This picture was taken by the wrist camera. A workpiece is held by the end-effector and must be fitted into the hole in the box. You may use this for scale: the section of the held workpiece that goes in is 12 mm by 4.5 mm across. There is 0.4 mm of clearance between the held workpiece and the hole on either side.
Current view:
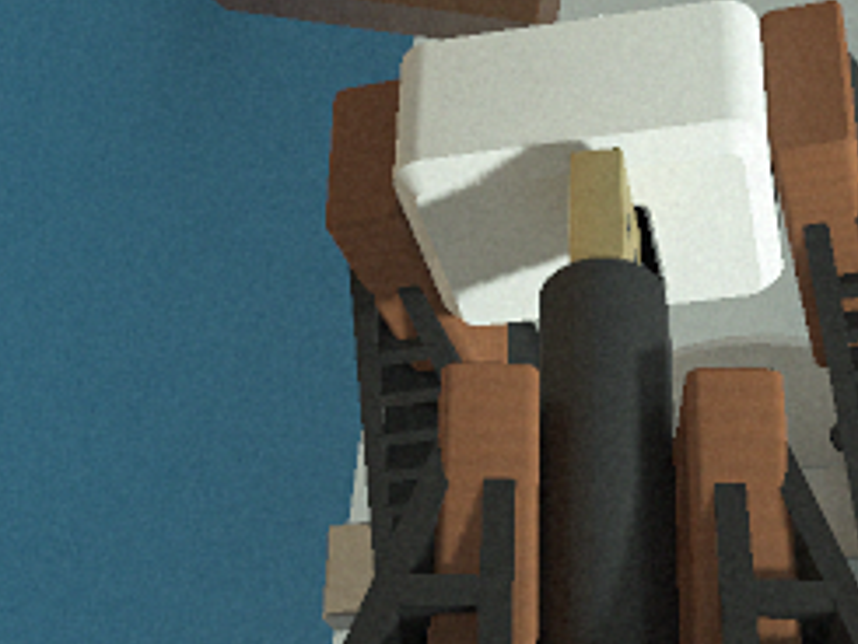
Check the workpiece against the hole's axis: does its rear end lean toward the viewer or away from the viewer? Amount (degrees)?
1.0° away
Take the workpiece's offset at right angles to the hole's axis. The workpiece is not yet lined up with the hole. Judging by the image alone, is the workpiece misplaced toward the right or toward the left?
Toward the left
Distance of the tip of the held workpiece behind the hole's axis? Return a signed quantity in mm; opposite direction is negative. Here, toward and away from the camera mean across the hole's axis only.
-8.7
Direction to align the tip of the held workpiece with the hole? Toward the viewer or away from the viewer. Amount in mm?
8.7 mm away
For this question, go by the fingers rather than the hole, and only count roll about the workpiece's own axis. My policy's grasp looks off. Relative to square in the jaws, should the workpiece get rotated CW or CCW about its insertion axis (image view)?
CW
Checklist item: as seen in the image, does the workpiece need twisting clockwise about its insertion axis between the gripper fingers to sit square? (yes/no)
Yes
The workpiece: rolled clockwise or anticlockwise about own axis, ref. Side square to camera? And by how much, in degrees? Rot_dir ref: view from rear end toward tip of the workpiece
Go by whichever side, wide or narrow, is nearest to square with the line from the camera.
7.7° anticlockwise
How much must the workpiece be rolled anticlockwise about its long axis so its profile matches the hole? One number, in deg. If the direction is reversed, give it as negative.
1.8
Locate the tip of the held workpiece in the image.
[605, 193]
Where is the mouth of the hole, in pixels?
[626, 253]
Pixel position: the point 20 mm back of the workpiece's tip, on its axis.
[606, 386]
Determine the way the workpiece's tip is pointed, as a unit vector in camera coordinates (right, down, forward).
[0.01, -0.89, 0.45]
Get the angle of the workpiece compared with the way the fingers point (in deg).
1.0
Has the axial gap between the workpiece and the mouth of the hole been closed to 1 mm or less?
Yes
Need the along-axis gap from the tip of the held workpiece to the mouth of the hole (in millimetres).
0.3
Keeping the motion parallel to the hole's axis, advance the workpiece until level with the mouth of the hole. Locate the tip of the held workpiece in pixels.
[605, 191]
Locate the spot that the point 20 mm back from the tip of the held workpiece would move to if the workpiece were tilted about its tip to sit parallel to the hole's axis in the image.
[607, 384]
